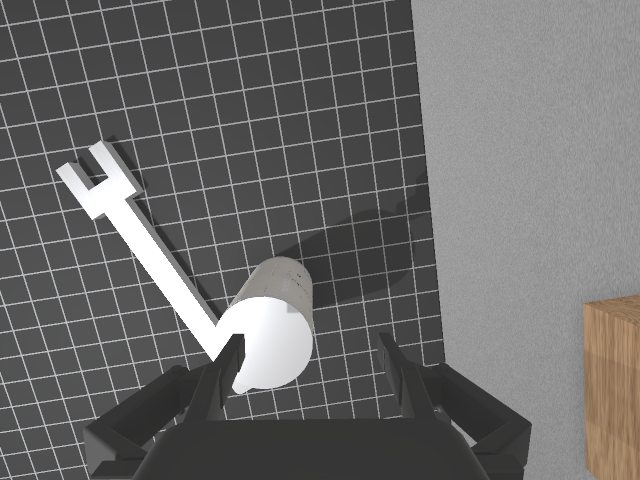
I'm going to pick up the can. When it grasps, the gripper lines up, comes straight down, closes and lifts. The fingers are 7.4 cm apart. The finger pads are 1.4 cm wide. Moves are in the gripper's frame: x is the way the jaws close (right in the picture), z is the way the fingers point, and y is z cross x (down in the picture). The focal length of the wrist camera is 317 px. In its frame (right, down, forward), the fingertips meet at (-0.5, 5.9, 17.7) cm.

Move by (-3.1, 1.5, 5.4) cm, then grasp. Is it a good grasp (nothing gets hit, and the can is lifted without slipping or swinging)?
Yes

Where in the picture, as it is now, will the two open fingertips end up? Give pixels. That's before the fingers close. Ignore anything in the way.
(217, 328) and (319, 328)

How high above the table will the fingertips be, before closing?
10.1 cm

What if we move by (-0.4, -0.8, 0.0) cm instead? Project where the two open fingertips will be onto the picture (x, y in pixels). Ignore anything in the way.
(237, 332) and (371, 331)

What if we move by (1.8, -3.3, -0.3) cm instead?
(275, 289) and (414, 289)
